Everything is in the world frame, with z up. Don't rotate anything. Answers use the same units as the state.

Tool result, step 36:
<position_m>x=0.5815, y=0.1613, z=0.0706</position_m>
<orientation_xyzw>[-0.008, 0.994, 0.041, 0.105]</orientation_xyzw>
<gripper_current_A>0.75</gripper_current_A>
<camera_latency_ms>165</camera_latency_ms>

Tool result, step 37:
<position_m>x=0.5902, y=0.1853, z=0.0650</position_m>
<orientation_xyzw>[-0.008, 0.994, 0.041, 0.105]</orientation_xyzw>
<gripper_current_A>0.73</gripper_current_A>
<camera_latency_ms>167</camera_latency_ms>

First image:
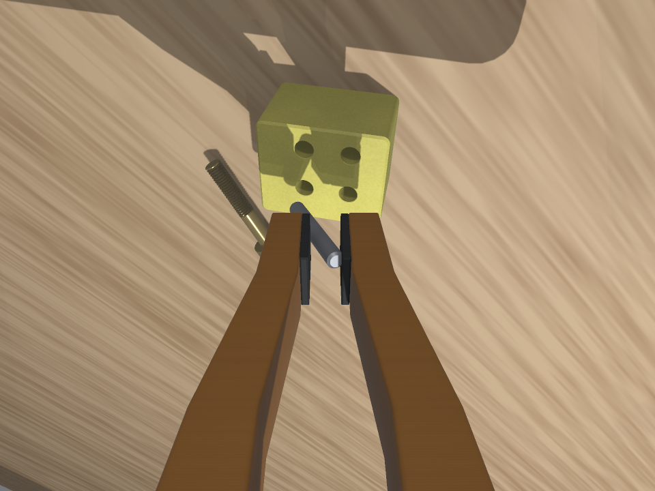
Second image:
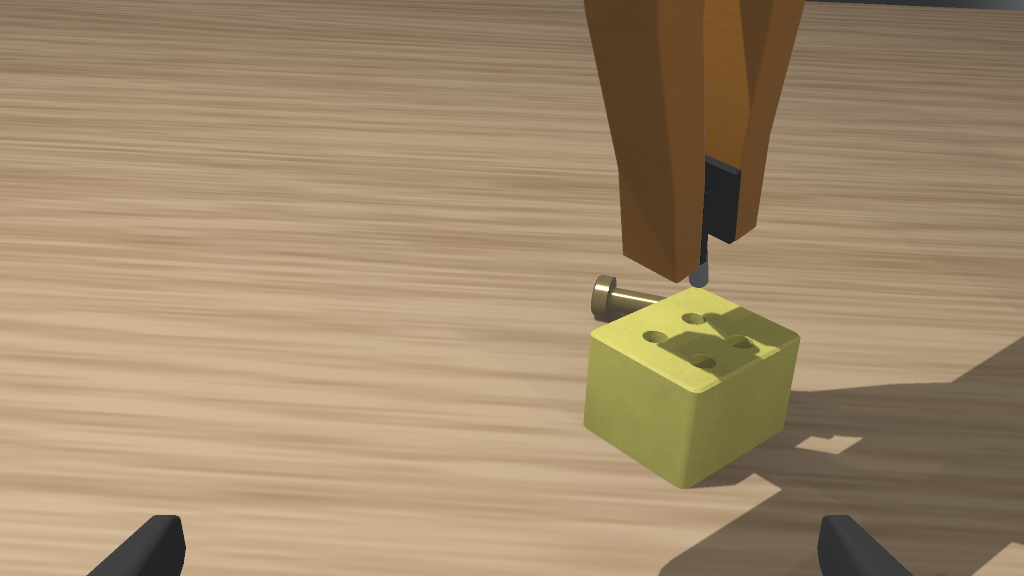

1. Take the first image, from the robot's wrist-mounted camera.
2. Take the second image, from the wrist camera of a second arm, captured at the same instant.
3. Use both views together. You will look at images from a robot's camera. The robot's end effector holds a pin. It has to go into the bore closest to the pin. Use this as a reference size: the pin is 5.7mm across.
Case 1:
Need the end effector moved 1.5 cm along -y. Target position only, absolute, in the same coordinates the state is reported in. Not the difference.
x=0.5902, y=0.1703, z=0.0650

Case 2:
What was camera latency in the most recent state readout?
167 ms

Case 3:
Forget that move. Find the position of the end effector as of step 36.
x=0.5815, y=0.1613, z=0.0706

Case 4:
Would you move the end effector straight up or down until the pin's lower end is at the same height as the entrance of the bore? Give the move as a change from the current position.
x=0.0000, y=0.0000, z=-0.0126
